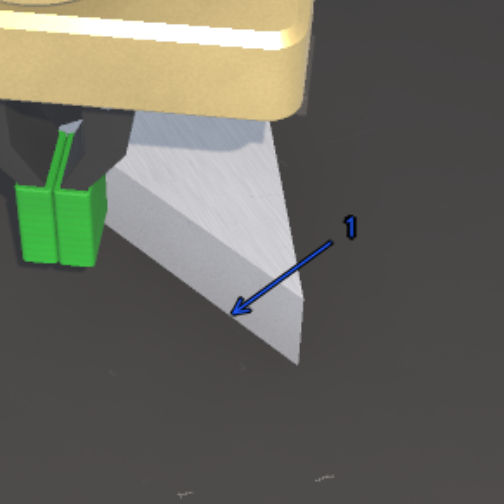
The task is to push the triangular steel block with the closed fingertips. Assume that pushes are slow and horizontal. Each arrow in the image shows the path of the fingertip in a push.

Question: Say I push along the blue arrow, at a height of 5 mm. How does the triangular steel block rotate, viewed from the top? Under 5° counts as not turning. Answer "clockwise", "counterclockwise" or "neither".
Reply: clockwise
